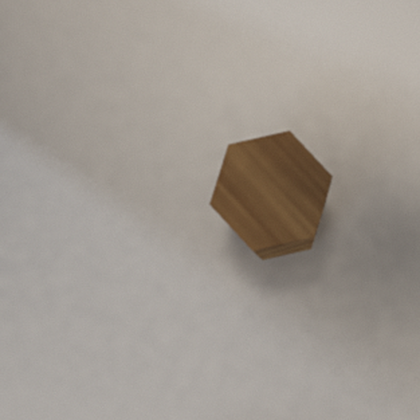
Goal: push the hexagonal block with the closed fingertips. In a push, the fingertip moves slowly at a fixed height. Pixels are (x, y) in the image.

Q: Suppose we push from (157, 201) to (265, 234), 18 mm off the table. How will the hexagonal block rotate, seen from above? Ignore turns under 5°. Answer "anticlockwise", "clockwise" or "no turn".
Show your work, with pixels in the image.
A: In the image, it goes mostly right.
The center of mass is at (274, 202).
The push's line passes below the center of mass.
Pushing right, below the center of mass, turns it counterclockwise.
Answer: anticlockwise
